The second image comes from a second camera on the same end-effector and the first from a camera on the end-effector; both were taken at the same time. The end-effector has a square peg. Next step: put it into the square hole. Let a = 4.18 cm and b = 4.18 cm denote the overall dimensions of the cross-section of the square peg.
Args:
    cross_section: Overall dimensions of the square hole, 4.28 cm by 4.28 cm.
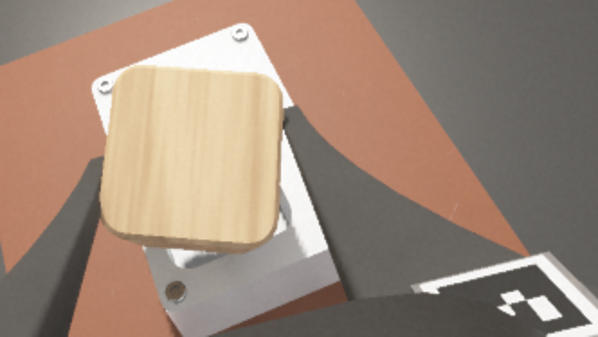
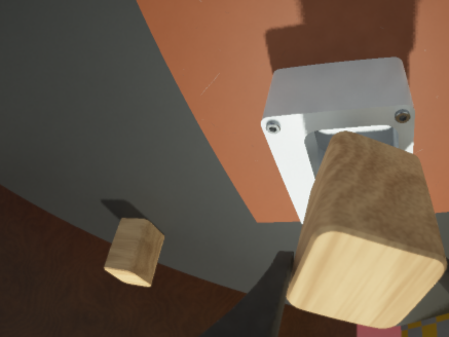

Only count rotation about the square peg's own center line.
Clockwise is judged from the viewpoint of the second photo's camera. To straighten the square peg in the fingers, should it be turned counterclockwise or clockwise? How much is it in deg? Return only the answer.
counterclockwise, 18°
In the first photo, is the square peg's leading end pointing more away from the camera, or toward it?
away
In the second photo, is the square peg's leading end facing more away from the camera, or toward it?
away
